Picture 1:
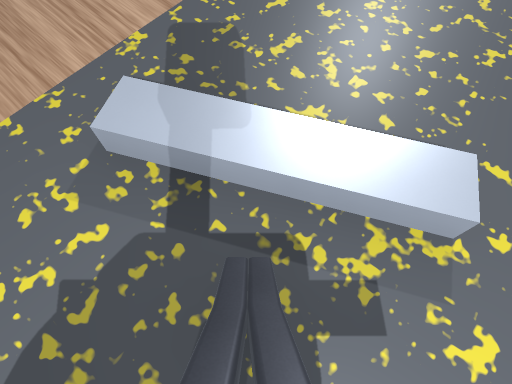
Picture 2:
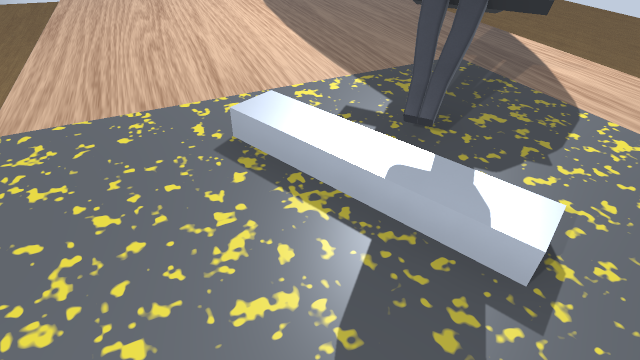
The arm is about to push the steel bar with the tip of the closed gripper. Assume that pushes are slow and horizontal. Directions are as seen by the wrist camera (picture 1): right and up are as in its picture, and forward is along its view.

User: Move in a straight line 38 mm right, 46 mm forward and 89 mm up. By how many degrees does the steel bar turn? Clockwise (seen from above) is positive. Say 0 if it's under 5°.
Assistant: -30

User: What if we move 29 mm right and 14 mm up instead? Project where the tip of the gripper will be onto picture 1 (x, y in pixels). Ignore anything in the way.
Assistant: (319, 234)
